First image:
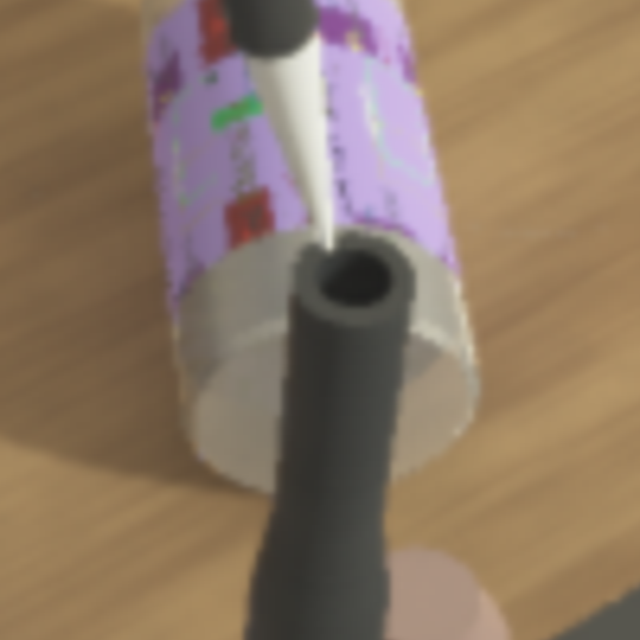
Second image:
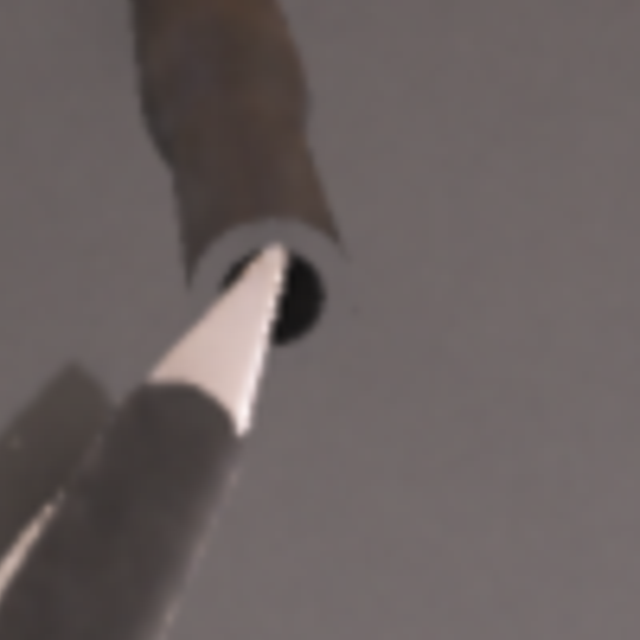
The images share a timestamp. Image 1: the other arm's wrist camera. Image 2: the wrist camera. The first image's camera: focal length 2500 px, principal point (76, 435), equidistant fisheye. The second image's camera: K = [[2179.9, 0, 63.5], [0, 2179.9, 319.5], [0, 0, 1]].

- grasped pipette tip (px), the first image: (326, 244)
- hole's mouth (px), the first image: (354, 277)
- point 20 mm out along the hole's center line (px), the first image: (364, 174)
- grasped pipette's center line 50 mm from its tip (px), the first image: (272, 16)
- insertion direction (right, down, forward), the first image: [0.01, 0.61, 0.79]
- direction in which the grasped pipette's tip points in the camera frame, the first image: [0.21, 0.47, 0.86]
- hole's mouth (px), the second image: (272, 298)
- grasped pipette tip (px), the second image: (275, 255)
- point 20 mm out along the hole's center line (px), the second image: (290, 373)
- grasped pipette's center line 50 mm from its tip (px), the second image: (171, 450)
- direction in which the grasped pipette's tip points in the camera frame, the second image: [0.25, -0.33, 0.91]
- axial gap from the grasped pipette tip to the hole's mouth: 2.3 mm
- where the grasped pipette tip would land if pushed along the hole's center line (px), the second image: (273, 247)
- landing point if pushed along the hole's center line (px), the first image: (325, 255)
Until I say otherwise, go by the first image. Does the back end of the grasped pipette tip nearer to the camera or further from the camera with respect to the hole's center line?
nearer
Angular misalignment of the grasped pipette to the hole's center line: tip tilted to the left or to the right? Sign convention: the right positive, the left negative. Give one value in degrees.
10
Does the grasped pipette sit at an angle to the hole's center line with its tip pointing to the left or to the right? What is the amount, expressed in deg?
right, 10°
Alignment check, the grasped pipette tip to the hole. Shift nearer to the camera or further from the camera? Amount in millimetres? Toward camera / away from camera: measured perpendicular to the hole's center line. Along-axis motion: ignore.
nearer, 3.5 mm
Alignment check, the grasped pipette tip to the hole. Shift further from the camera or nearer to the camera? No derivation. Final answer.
nearer
